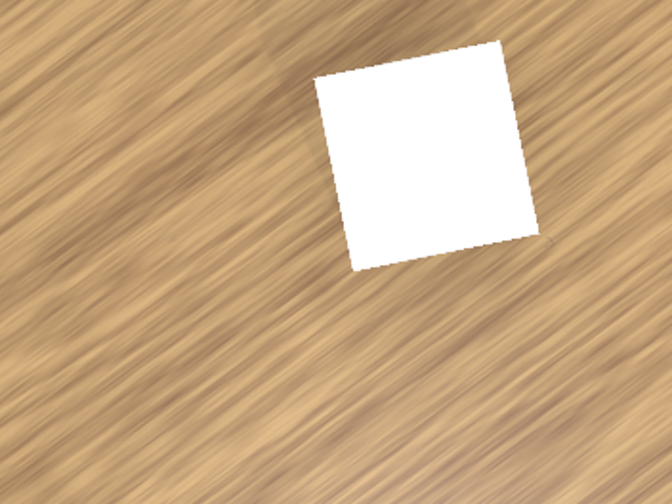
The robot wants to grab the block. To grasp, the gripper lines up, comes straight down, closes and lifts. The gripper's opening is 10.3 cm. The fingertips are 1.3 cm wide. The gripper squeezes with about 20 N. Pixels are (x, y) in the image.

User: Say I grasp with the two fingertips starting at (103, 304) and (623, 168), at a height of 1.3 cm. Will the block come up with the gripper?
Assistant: Yes
